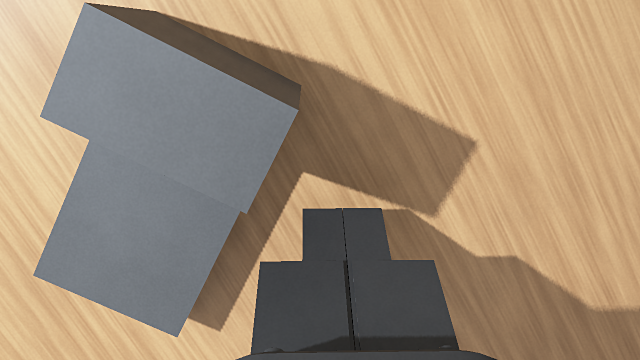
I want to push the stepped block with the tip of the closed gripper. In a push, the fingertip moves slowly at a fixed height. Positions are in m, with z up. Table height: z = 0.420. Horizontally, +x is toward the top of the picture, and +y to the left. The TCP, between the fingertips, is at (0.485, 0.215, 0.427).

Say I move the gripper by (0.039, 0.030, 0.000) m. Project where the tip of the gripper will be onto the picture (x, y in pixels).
(239, 101)

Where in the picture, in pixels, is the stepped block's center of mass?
(176, 145)

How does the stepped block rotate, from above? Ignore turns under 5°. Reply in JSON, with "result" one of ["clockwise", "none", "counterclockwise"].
{"result": "counterclockwise"}

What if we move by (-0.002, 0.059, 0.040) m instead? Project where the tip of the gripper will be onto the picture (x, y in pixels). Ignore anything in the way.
(105, 292)
